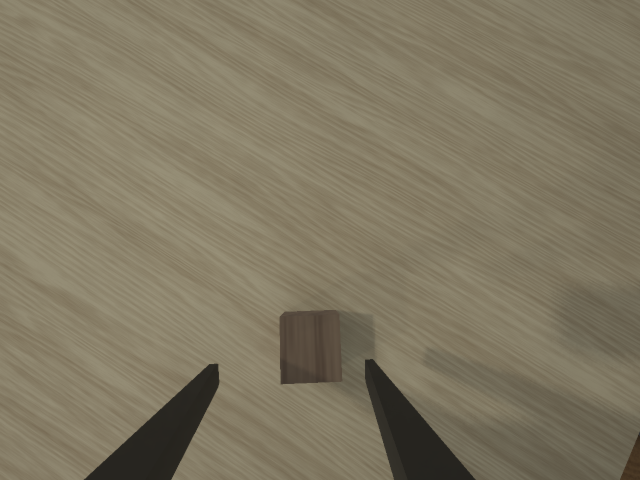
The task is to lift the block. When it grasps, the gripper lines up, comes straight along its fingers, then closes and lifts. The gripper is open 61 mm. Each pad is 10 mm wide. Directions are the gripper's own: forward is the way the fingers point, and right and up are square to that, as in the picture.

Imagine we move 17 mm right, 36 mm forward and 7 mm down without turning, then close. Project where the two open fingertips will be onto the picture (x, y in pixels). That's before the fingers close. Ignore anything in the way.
(273, 346) and (385, 343)

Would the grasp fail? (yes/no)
no

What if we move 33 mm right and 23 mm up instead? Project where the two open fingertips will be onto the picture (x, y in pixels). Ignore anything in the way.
(295, 317) and (443, 313)

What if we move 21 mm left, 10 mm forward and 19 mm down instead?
(181, 400) and (315, 396)
